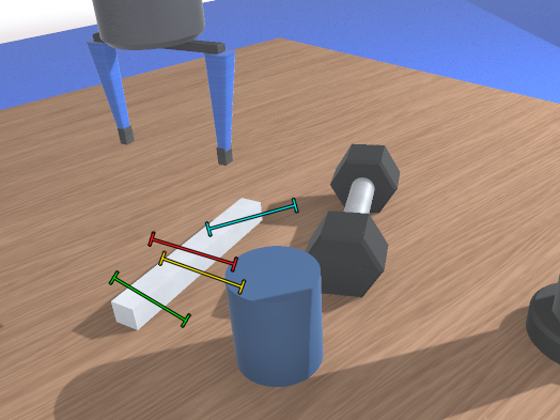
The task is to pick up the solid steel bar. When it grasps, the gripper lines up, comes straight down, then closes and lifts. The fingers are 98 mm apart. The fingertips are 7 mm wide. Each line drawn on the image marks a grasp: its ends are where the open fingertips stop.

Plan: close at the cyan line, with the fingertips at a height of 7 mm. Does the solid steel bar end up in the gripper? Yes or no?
No
